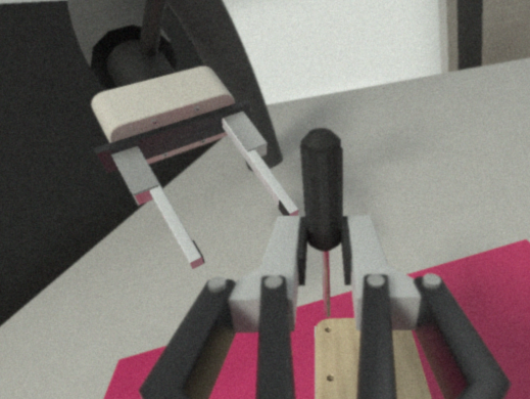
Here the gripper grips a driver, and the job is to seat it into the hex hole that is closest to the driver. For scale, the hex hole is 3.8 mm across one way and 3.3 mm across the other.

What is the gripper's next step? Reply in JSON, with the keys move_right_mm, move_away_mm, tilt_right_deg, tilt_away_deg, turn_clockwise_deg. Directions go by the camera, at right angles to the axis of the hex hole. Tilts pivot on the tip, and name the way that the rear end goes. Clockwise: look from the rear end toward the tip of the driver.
{"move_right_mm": 1.2, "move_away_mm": -3.1, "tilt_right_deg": 1, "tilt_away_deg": 1, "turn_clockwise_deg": -1}
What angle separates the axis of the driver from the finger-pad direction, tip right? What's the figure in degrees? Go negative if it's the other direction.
+1
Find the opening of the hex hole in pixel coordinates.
[330, 377]
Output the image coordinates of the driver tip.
[327, 315]
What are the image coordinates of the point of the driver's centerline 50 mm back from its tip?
[323, 217]
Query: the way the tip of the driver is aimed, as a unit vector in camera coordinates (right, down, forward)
[0.02, 0.84, 0.54]
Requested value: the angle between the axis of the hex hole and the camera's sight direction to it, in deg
35 deg
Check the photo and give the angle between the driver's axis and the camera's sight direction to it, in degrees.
43 deg
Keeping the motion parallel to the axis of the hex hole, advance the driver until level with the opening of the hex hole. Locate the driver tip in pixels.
[327, 372]
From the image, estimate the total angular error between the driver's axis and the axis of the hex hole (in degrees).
2 deg
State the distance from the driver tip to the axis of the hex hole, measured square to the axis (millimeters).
3 mm
